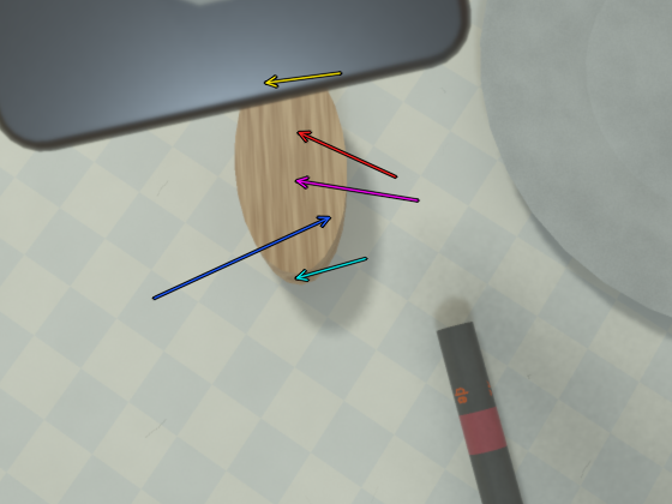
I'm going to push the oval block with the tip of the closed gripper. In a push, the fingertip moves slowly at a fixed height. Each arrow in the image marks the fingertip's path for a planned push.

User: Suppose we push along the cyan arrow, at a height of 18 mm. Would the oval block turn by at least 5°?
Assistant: Yes
